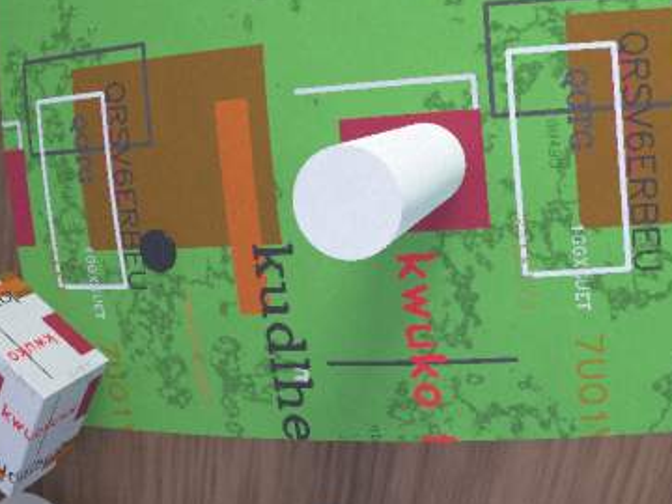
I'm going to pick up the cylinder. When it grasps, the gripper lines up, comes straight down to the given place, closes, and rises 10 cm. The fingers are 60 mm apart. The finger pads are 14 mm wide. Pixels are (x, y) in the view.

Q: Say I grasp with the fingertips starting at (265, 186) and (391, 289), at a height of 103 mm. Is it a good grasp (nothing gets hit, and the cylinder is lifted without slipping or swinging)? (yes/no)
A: no
